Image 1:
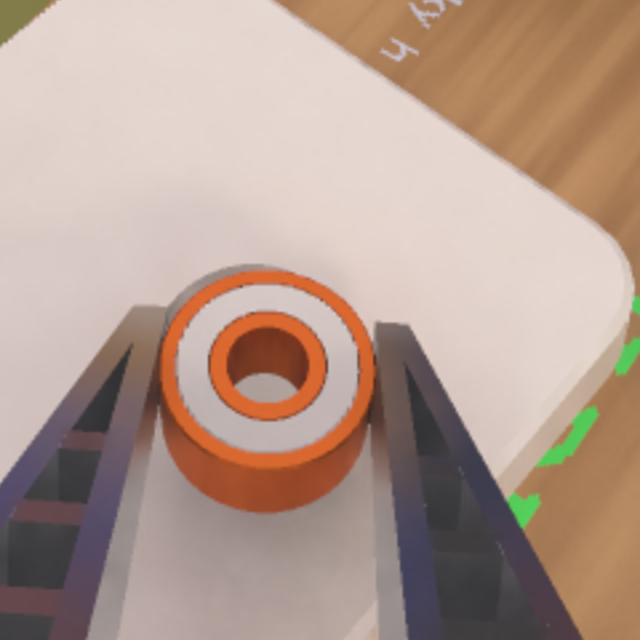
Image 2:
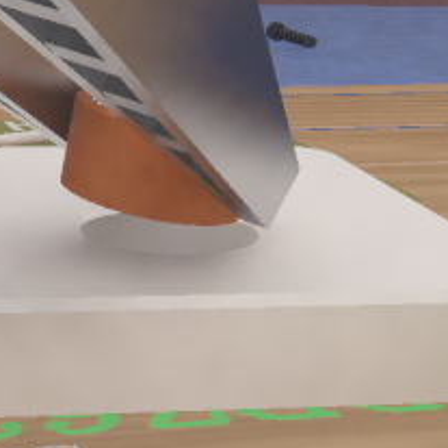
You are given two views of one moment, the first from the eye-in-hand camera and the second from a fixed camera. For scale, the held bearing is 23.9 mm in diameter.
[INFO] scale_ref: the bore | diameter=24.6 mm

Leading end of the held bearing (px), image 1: [264, 409]
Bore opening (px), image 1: [246, 353]
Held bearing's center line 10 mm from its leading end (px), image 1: [267, 369]
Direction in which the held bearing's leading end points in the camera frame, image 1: [-0.04, 0.67, 0.74]
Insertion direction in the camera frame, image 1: [0.11, 0.62, 0.78]
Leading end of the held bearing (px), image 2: [150, 196]
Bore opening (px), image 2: [169, 231]
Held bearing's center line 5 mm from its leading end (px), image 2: [158, 158]
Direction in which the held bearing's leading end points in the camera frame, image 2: [-0.17, 0.89, 0.42]
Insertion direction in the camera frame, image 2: [-0.02, 0.92, 0.40]
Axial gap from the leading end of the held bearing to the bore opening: 0.007 m
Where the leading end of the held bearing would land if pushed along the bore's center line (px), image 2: [147, 249]
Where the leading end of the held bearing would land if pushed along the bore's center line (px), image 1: [271, 432]
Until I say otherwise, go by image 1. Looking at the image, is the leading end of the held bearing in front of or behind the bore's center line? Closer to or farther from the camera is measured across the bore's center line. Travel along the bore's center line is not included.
In front
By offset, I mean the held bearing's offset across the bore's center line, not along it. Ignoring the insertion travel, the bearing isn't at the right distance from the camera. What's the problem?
It's too close to the camera.
